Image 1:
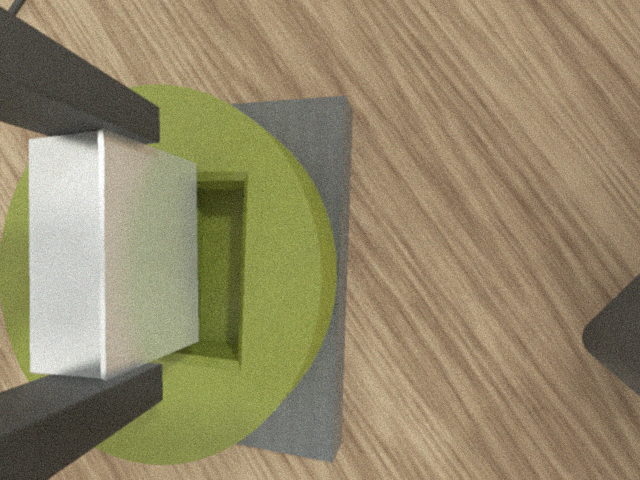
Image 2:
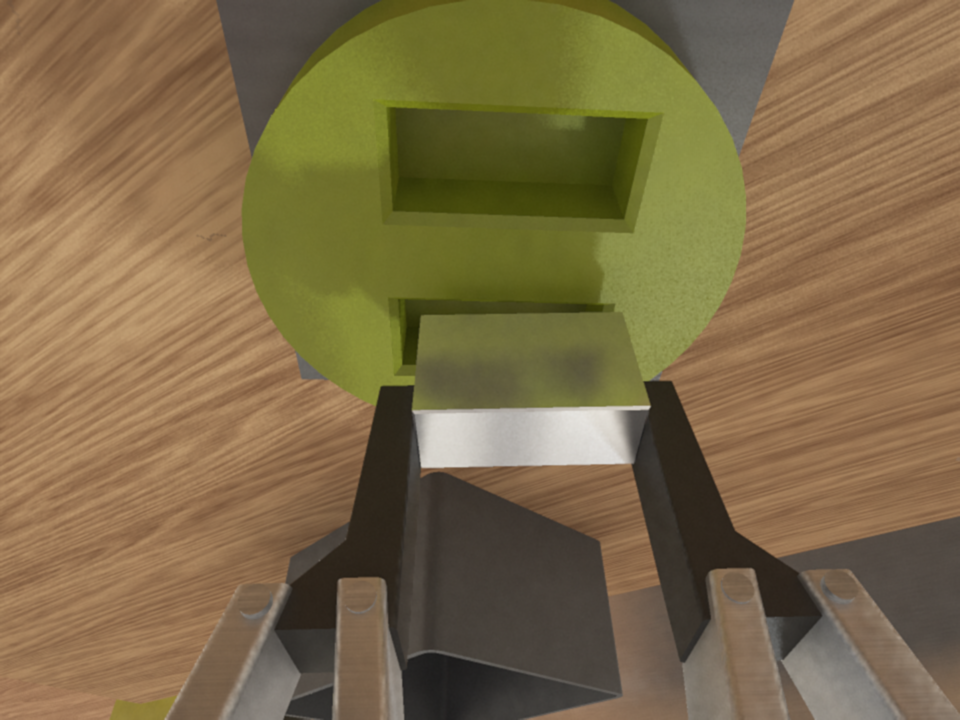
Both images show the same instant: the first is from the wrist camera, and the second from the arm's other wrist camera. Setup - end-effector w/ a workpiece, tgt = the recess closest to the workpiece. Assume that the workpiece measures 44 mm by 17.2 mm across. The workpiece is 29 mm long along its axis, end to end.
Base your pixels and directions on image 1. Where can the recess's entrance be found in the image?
(201, 268)
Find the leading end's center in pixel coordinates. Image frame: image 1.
(169, 252)
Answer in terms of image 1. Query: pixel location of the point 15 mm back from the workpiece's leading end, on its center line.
(123, 253)
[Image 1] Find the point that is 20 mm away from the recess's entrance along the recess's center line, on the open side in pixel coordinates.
(148, 274)
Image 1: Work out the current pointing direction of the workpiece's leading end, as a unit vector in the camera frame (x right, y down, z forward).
[0.27, 0.01, 0.96]
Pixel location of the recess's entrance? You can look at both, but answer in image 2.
(499, 341)
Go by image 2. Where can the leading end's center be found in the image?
(520, 341)
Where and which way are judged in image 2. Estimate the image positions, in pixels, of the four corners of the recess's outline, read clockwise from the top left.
(397, 304), (605, 310), (590, 374), (401, 370)
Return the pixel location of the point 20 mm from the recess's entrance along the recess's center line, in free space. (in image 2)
(502, 403)
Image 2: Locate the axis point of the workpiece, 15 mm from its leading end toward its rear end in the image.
(525, 389)
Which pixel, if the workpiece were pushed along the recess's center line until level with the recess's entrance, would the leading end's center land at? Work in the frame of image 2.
(518, 324)
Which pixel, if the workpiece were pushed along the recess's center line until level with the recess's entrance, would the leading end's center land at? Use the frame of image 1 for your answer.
(183, 252)
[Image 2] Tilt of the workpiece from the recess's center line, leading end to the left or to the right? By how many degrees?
0 degrees
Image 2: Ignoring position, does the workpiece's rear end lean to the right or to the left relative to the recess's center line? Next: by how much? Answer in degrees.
0 degrees
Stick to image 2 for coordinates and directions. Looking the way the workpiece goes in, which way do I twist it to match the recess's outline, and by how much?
Clockwise, 3°
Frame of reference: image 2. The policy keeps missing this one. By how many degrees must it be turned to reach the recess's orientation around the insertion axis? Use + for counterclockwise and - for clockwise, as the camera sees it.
-3°
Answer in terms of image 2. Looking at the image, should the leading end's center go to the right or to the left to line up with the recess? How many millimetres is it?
5.0 mm left
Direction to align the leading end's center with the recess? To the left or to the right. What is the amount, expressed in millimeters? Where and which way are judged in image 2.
5.0 mm left
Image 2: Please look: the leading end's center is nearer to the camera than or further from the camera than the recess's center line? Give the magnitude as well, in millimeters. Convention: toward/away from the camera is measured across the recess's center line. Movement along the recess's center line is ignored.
5.0 mm nearer
